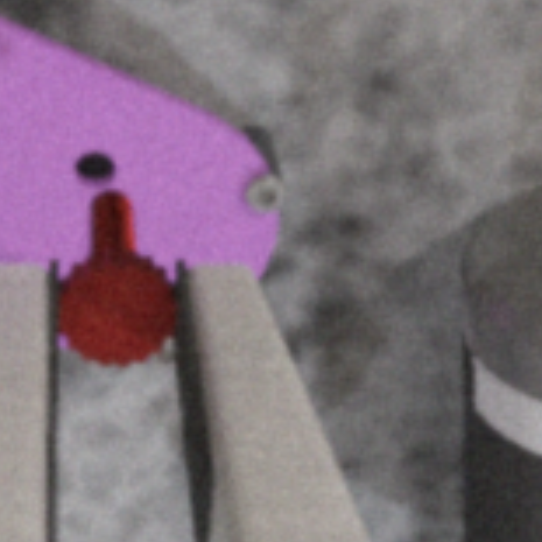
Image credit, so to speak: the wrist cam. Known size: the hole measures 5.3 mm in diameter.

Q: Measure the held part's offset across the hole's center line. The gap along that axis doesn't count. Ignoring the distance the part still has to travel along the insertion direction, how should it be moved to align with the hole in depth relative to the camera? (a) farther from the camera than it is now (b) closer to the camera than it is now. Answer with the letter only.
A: a
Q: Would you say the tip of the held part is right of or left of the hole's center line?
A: right
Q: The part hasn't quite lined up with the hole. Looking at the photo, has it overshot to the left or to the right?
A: It has overshot to the right.
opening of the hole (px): [94, 170]
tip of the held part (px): [110, 207]
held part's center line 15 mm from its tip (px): [115, 279]
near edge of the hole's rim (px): [93, 151]
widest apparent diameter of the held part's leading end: 44 px
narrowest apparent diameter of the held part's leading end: 38 px
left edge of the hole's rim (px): [73, 171]
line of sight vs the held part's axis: 29°
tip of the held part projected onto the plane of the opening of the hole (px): [106, 138]
